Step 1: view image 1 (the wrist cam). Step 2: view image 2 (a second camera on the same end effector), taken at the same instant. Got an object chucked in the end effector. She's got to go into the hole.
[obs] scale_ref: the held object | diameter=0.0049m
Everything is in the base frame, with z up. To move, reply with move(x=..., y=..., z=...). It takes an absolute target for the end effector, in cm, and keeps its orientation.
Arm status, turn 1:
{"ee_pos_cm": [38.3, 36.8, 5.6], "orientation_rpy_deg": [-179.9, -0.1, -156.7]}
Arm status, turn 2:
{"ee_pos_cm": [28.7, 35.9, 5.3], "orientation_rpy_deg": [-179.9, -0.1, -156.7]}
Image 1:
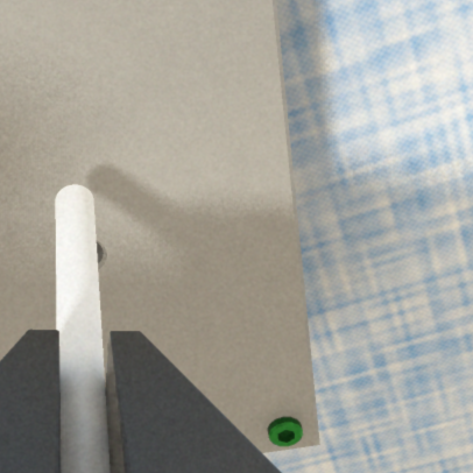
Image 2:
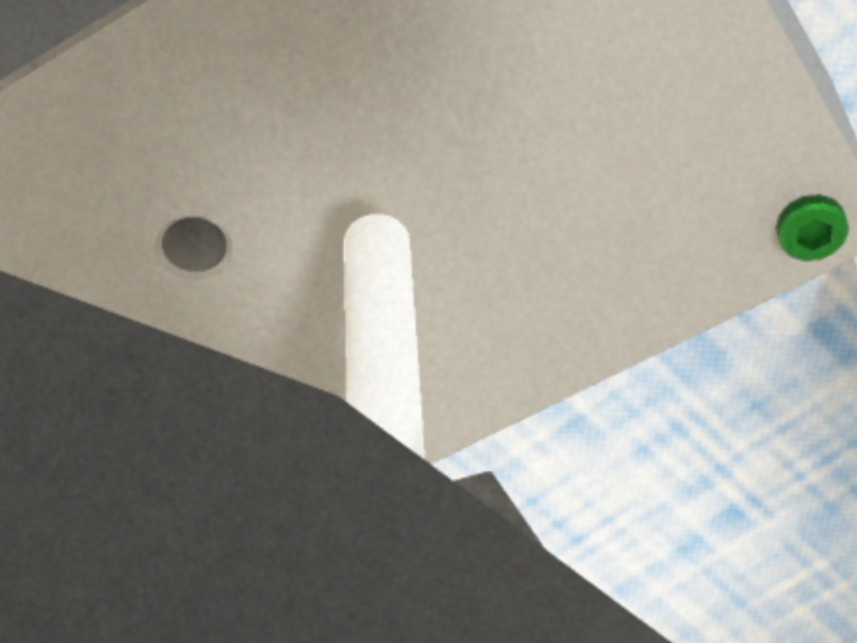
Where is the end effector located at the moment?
[28.7, 35.9, 5.3]
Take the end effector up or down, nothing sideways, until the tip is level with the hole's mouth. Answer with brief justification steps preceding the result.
Now at [28.7, 35.9, 5.3]
Move by [0.0, 0.0, -1.0]
x: 28.7 + 0.0 = 28.7
y: 35.9 + 0.0 = 35.9
z: 5.3 - 1.0 = 4.3
Final answer: move(x=28.7, y=35.9, z=4.3)
